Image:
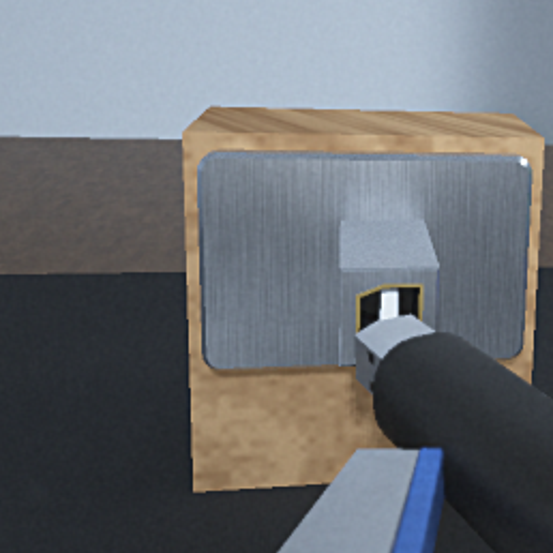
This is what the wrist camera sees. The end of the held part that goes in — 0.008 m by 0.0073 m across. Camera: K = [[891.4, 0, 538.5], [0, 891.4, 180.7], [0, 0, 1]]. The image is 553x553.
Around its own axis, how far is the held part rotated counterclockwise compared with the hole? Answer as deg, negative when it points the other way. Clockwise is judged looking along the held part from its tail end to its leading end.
3
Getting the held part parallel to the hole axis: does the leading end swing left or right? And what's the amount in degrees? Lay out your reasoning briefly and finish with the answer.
Leading end at [383, 350]
30 mm back along its center line: [503, 452]
If it were straight, that would be at [397, 482]
The difference has a component of 109.8 px right
At about 11.05 px/mm, that's 109.8 / 11.05 = 9.9 mm
Its tail end leans asin(9.9 / 30) = 19° that way, so its leading end points left
Answer: right, 19 degrees
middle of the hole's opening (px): [389, 318]
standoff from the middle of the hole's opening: 10.0 mm
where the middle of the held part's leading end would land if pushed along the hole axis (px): [380, 320]
